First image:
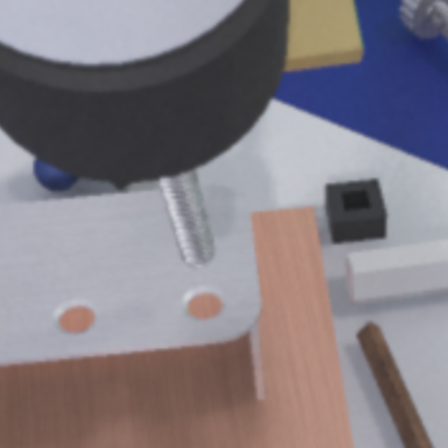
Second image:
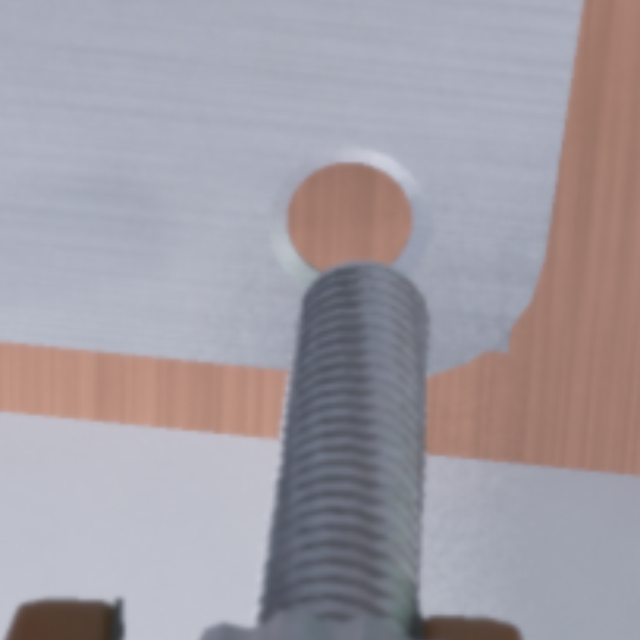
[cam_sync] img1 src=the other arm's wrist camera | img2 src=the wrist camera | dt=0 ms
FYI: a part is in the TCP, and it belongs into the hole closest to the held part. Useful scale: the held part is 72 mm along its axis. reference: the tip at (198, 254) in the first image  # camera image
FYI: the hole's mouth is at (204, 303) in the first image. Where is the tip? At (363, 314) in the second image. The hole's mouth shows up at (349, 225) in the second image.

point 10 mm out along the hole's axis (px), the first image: (201, 284)
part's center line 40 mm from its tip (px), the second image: (338, 585)
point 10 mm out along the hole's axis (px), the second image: (351, 260)
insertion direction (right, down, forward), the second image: [0.02, -0.30, 0.95]
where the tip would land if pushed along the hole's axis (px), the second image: (358, 224)
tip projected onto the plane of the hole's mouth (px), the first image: (206, 302)
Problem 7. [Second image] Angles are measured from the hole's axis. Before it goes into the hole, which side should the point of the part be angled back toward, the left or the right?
It should be angled back toward the left.
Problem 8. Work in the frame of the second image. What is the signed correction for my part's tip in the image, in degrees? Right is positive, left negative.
-4°
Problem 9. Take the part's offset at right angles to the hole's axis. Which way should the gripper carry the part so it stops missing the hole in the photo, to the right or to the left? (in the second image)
It should carry it to the left.
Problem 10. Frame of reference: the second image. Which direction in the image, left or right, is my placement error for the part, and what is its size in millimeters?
Right, 0.9 mm
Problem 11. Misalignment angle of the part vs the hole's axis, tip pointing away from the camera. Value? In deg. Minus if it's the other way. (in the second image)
-7
